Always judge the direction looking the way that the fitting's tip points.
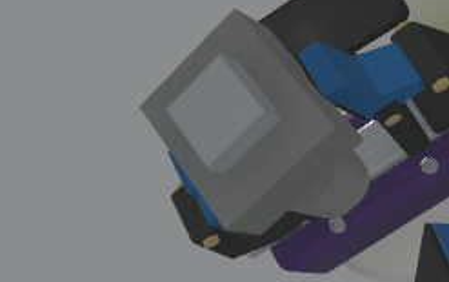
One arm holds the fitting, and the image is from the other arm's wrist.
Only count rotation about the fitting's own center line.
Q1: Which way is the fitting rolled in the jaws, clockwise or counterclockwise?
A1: clockwise
